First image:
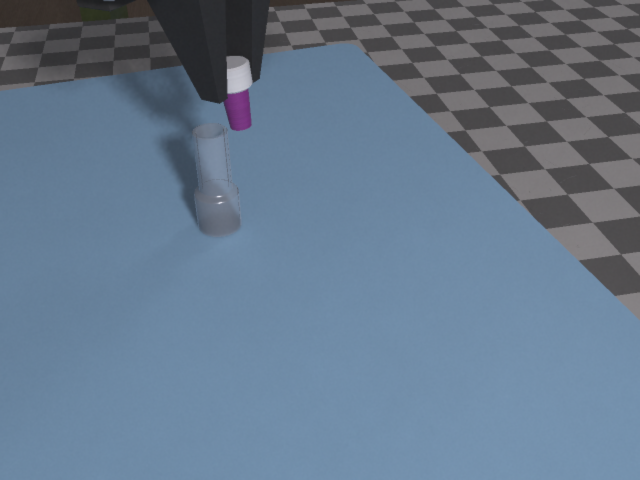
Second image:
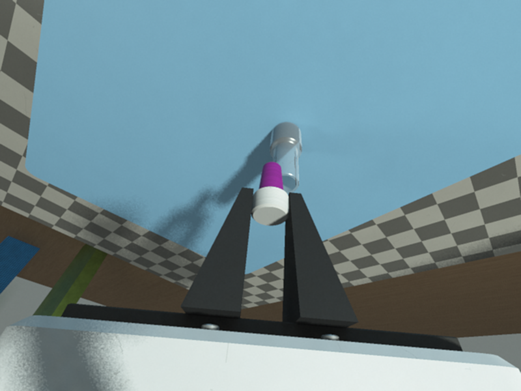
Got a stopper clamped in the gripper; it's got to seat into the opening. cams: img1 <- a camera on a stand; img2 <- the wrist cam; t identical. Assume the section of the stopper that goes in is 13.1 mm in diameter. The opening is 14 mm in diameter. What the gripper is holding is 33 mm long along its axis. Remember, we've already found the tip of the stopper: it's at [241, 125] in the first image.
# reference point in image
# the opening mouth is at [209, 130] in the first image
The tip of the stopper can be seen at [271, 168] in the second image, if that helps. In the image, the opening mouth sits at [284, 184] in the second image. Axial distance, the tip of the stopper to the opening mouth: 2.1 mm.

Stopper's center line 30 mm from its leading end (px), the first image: [230, 68]
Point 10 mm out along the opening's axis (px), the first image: [207, 112]
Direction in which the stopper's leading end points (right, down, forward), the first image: [0.10, 0.81, 0.57]
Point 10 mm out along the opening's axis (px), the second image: [284, 195]
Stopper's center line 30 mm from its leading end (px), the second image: [270, 211]
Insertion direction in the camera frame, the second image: [0.09, -0.71, 0.69]
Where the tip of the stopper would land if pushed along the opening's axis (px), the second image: [272, 166]
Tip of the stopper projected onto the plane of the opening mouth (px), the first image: [241, 129]
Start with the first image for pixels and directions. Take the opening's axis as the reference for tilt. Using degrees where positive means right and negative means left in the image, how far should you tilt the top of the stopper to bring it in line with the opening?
5°
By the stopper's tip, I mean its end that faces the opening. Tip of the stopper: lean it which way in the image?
Left
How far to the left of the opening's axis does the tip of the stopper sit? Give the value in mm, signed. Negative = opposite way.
-16
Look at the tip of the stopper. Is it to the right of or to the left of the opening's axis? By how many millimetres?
Right, 16 mm
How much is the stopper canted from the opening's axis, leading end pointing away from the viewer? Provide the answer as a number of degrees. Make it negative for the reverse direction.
-2
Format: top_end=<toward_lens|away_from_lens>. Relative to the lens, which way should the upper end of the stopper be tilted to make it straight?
top_end=toward_lens
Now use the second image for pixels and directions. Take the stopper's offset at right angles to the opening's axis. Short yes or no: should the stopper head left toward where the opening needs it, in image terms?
No
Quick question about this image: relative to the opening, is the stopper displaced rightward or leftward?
It's displaced leftward.
